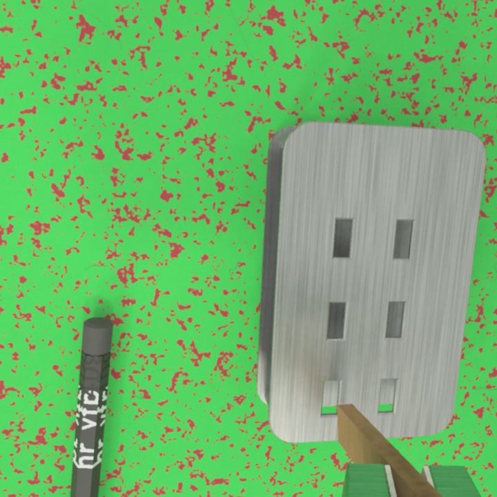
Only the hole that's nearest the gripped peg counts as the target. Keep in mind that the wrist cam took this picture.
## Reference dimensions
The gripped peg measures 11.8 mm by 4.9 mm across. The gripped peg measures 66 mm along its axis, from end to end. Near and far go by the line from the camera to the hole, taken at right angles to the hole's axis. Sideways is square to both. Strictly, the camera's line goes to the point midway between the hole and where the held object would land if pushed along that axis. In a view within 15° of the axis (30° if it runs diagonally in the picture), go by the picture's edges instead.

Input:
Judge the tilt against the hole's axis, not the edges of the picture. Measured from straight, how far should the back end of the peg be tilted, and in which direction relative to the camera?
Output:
9°, away from the camera

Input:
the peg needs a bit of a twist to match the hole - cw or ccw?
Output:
cw

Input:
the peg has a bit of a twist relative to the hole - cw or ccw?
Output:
ccw

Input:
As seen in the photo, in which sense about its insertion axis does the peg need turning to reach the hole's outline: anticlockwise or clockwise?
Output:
clockwise

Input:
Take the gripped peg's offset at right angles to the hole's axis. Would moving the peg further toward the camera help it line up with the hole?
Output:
Yes

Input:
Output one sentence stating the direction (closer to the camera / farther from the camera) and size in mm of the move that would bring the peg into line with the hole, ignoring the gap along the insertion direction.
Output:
Move it 4.6 mm closer to the camera.
